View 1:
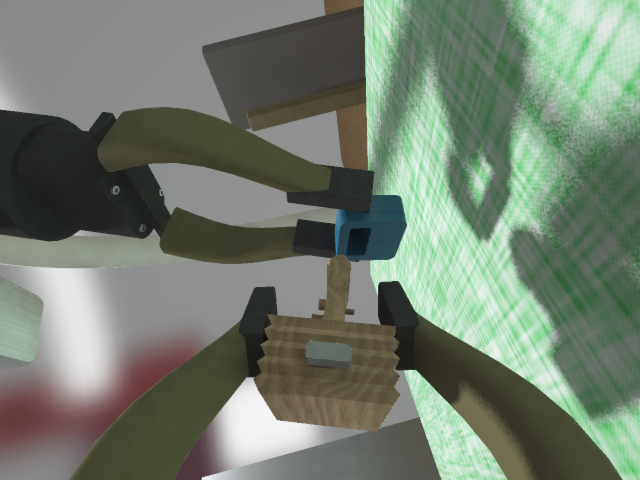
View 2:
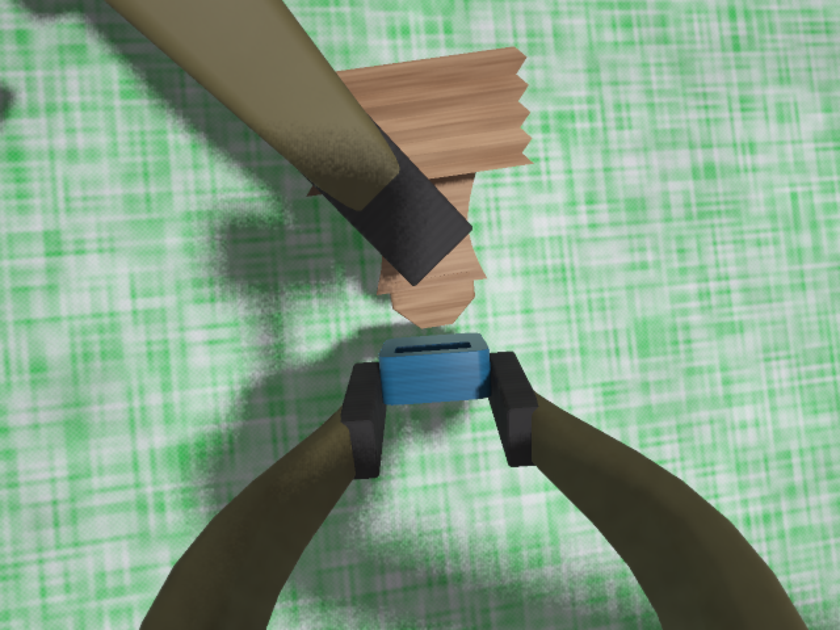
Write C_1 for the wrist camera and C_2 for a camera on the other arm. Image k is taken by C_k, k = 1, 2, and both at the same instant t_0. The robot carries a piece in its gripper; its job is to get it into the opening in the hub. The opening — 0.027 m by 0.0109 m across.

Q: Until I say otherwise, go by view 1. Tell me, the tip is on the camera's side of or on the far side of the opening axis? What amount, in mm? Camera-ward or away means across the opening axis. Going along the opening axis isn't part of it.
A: 0 mm
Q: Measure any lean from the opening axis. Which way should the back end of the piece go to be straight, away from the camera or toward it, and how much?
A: Away from the camera, 5 degrees.
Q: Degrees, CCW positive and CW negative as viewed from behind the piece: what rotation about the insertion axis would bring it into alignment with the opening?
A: -3°
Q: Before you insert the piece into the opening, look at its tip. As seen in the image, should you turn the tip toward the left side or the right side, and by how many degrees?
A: The left side, 8 degrees
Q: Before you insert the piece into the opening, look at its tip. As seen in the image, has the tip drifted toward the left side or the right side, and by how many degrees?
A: The right side, 8 degrees
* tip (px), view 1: (340, 260)
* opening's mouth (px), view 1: (358, 242)
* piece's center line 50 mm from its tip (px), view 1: (331, 355)
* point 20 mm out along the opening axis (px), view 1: (361, 276)
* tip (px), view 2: (436, 324)
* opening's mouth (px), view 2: (432, 347)
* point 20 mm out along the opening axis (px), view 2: (428, 291)
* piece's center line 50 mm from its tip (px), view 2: (414, 167)
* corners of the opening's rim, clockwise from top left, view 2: (396, 346), (469, 341), (472, 347), (393, 353)
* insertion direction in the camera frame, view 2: [0.07, 0.98, 0.16]
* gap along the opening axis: 10 mm
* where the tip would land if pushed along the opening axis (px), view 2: (438, 353)
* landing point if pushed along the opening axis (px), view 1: (339, 244)
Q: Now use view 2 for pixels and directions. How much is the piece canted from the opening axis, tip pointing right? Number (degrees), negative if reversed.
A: 4
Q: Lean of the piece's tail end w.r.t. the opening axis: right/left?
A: left
